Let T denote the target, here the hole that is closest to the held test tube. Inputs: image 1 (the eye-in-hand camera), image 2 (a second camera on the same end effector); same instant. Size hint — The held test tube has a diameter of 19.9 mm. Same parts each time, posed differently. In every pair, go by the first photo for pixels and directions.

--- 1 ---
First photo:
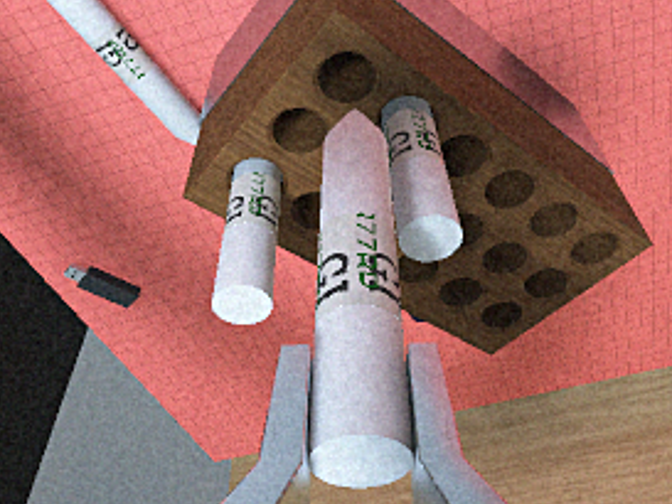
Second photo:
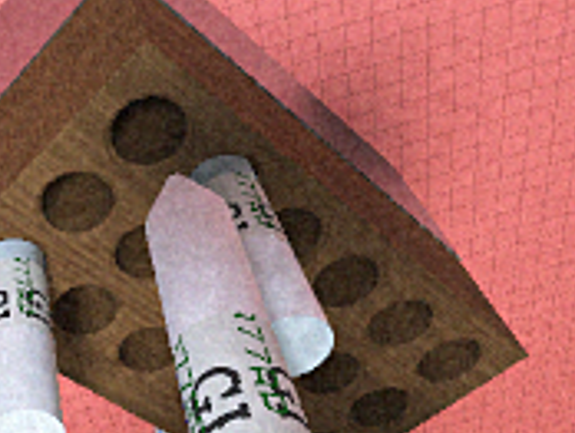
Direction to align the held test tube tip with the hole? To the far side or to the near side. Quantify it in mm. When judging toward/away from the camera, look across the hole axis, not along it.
2.2 mm to the far side
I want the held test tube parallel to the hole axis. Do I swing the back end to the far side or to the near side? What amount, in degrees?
0°
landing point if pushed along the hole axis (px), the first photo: [351, 75]

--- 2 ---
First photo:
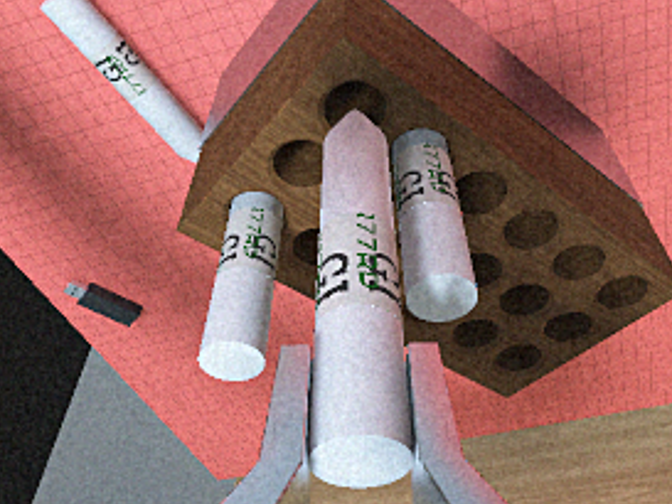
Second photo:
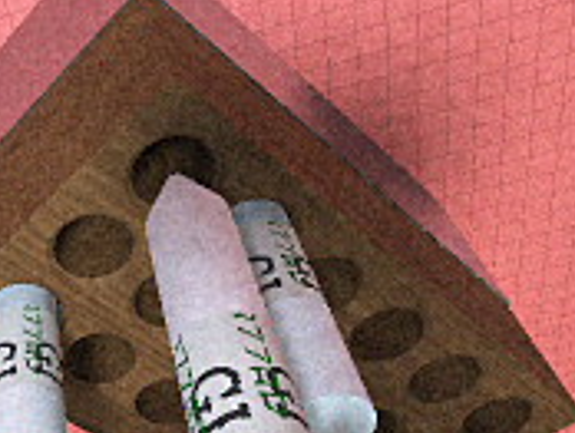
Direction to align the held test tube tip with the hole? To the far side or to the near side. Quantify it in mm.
0.0 mm
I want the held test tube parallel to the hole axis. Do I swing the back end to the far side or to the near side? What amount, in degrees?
0°
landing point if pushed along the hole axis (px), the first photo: [354, 112]
